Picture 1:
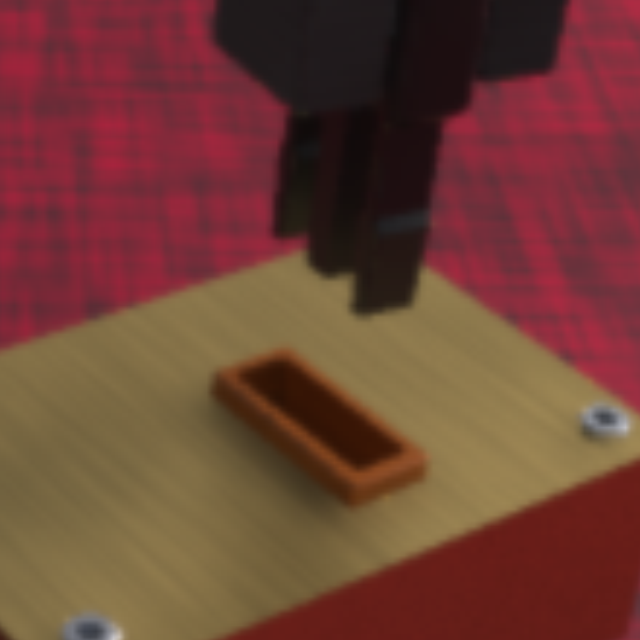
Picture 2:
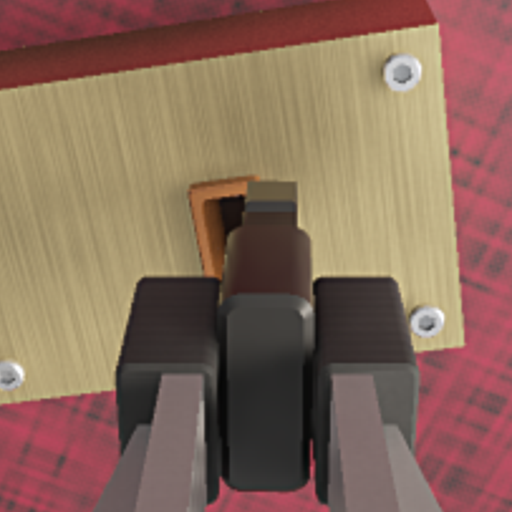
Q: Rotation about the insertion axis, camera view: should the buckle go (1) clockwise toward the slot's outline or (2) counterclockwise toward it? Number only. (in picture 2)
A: 2
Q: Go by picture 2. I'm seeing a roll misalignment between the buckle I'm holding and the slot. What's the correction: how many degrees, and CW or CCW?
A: 9° CCW
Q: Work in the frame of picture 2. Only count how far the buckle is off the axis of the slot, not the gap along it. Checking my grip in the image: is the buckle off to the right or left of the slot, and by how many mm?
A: Right, 4.9 mm
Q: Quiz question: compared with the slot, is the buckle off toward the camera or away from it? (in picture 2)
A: Toward it
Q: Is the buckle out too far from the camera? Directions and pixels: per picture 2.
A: No
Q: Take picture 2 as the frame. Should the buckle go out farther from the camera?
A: Yes
